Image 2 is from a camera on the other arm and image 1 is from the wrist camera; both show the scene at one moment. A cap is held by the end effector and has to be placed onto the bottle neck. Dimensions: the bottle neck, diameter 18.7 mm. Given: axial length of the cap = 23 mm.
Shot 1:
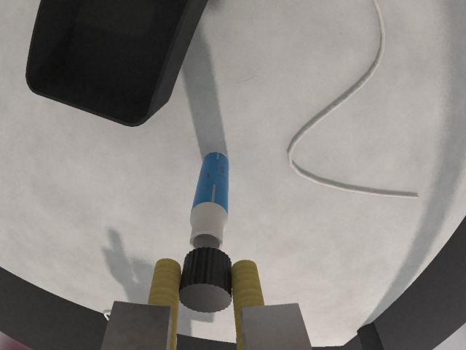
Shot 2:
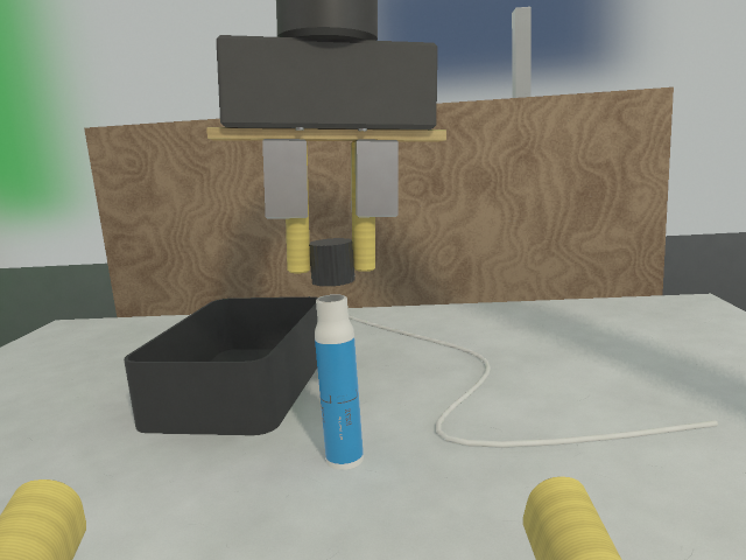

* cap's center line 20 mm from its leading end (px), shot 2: (330, 247)
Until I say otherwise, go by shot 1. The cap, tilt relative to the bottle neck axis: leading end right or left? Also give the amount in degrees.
0°
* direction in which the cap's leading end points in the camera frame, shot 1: [-0.01, -0.47, 0.88]
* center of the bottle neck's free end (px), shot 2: (331, 298)
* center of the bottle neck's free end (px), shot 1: (206, 244)
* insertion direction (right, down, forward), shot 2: [0.06, 0.97, 0.23]
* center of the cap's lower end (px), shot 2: (333, 281)
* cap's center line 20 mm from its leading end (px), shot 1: (205, 293)
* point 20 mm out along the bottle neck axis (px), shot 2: (328, 265)
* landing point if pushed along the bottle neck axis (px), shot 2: (335, 299)
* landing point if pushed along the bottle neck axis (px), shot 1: (209, 249)
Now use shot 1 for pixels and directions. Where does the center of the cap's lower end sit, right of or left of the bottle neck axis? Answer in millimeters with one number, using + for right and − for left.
+2.1
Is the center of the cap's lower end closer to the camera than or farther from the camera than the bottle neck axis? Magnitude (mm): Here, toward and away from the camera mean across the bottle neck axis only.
farther, 3.7 mm
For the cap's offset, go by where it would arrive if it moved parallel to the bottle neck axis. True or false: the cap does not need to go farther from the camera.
True
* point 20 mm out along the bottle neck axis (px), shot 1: (203, 270)
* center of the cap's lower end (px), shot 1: (207, 263)
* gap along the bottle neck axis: 11.3 mm
